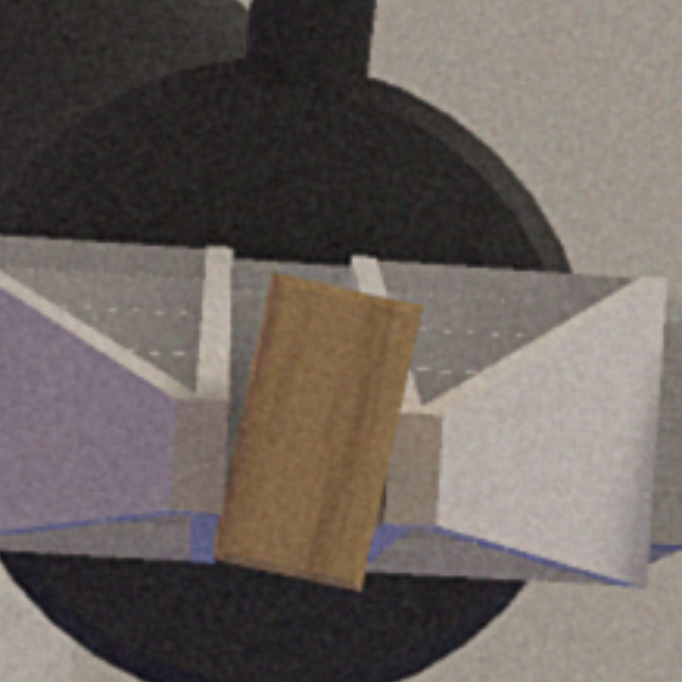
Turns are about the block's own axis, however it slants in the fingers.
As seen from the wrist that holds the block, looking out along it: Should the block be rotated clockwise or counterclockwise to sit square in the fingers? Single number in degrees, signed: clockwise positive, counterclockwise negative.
9
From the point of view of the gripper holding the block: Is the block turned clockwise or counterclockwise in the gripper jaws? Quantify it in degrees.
9 degrees counterclockwise
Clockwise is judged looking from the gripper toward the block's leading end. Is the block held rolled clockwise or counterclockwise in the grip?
counterclockwise
